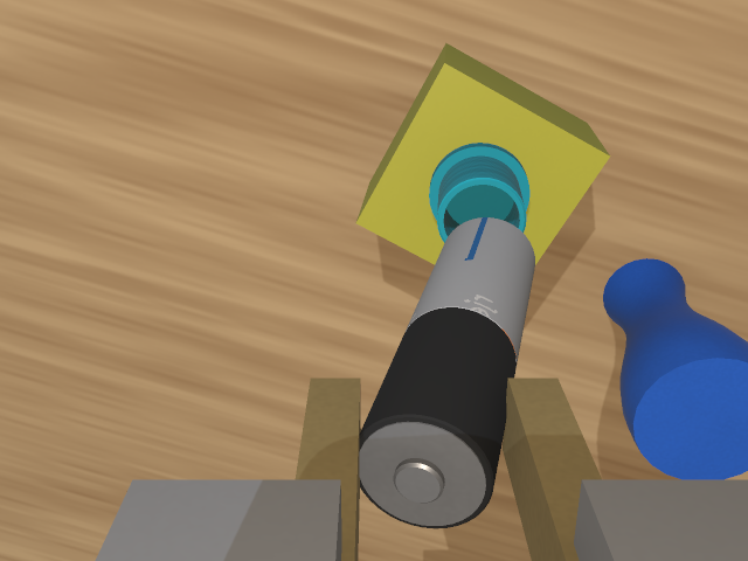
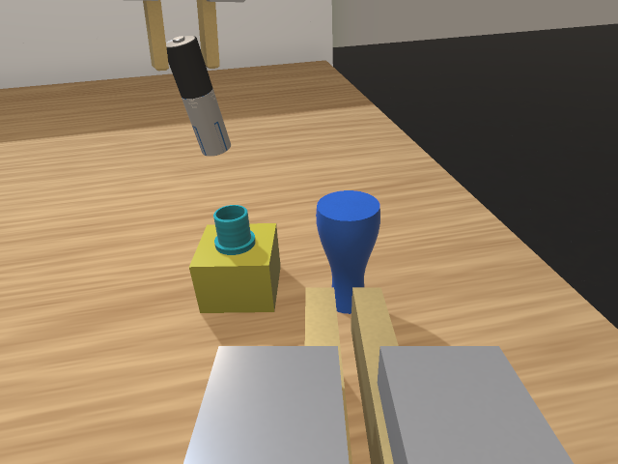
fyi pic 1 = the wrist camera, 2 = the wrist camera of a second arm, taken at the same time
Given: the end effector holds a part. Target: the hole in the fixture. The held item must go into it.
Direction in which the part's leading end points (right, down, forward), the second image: [0.17, 0.76, 0.63]
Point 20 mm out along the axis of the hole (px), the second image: (224, 176)
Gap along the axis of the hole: 32.5 mm
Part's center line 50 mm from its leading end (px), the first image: (420, 476)
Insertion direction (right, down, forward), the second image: [0.05, 0.84, 0.54]
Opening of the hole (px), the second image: (230, 212)
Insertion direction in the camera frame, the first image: [0.09, -0.41, 0.91]
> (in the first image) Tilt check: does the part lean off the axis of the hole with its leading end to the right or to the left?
Right
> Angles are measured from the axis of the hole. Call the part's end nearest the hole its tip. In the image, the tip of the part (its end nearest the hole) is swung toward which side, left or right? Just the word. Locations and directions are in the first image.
right
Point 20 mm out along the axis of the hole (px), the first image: (485, 260)
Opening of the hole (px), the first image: (481, 220)
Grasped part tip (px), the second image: (216, 149)
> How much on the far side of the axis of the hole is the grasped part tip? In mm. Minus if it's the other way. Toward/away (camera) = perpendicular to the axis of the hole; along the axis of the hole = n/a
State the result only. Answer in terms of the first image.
-5.5
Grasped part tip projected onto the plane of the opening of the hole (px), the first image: (481, 193)
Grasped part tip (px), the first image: (488, 259)
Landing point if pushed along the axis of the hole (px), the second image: (226, 208)
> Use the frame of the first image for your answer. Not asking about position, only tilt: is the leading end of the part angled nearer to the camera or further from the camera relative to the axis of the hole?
Nearer
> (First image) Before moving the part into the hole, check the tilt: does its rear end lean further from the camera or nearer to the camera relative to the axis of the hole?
Further
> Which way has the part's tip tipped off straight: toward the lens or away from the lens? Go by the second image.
Away from the lens, by 5.2°.
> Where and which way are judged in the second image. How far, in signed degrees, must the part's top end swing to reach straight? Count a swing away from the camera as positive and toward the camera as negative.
+5.2°
